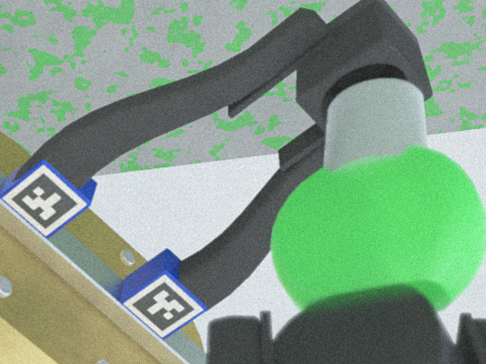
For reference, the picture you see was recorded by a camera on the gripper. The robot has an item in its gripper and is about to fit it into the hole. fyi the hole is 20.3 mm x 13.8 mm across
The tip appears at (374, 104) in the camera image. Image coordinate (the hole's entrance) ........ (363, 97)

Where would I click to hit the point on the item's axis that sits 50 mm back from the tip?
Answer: (375, 326)
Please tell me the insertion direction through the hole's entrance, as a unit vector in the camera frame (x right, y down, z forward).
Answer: [0.12, -0.45, 0.89]
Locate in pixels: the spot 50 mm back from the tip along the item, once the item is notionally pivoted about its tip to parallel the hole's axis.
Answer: (403, 296)
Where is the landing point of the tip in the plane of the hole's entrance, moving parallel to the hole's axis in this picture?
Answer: (370, 77)
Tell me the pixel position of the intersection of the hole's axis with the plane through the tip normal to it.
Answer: (366, 125)
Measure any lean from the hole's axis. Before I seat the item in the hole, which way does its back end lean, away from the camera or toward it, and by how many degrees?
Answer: Away from the camera, by 7 degrees.
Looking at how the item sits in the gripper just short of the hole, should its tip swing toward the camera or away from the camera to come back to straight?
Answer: Its tip should swing 7° away from the camera.
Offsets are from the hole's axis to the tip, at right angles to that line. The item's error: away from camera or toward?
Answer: Toward the camera.
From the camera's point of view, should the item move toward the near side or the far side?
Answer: Toward the far side.
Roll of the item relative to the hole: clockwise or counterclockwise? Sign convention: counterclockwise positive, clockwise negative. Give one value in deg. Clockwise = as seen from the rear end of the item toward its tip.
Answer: -15
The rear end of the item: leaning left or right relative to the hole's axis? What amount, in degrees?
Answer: left, 5 deg
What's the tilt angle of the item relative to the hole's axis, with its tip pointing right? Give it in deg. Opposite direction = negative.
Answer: 5
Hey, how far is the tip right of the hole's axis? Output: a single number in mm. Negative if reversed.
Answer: 2.0
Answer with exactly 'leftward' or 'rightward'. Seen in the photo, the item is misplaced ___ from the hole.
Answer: rightward
